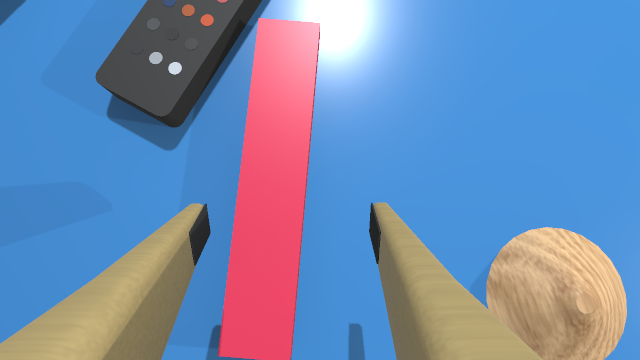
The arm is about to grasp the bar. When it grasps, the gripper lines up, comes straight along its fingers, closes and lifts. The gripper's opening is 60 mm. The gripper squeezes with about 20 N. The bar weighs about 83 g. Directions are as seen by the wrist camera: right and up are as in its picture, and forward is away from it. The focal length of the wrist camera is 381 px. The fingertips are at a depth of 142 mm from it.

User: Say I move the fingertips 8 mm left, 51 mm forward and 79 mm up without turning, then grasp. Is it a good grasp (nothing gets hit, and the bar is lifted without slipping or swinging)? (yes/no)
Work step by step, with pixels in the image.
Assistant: Open fingertips: [222, 52] and [340, 52]
Their height above the table: 28 mm
Way in: clear.
Between the pads: nothing. They close 11 mm short of it.
Answer: no

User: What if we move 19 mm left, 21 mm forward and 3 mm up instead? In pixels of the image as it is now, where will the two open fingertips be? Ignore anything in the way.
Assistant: [178, 205] and [318, 204]

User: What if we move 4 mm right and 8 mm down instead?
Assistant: [218, 239] and [379, 238]

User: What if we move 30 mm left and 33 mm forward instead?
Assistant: [163, 211] and [294, 210]
